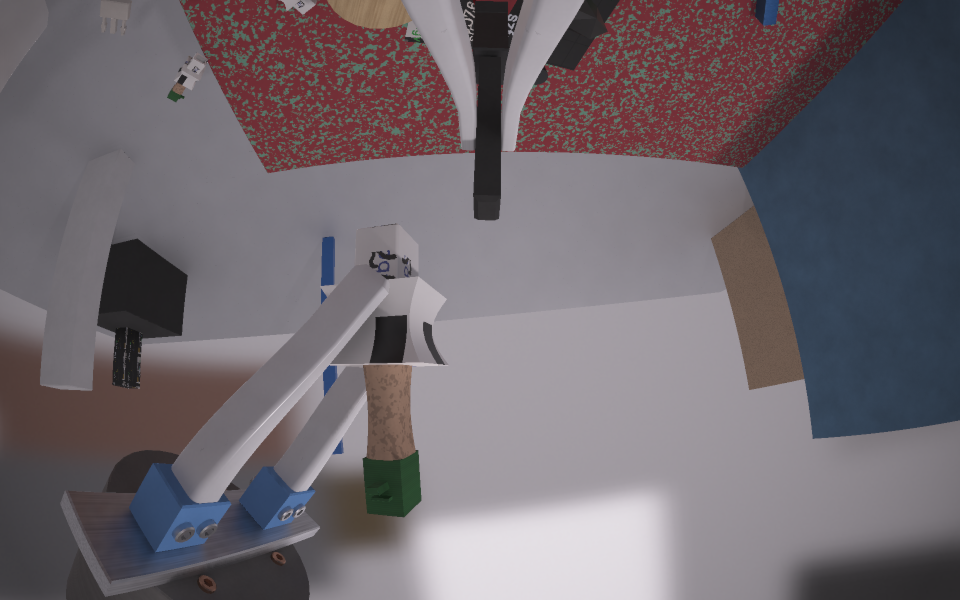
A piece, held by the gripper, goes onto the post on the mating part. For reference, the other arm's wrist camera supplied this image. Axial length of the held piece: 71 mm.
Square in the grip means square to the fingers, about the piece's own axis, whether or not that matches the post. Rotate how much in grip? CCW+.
-5°
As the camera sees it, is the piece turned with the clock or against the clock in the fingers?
against
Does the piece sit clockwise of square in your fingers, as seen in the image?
No
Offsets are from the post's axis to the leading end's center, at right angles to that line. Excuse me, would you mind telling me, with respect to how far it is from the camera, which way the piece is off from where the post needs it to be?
Too far from the camera
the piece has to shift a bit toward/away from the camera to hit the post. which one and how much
toward, 16.1 mm
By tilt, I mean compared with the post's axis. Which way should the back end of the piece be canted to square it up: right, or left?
It should be canted left.
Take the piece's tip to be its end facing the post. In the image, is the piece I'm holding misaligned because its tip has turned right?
No
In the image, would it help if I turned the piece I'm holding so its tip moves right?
Yes
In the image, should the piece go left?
No
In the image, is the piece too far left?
Yes
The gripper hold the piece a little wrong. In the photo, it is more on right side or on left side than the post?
Left side
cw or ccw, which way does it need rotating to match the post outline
cw
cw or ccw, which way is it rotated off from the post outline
ccw
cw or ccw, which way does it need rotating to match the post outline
cw
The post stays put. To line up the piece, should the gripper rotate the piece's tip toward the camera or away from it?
Rotate the tip 4° away from the camera.
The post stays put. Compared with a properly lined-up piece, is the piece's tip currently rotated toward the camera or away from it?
The tip is rotated 4° toward the camera.
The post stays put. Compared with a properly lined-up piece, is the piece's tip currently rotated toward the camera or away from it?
The tip is rotated 4° toward the camera.
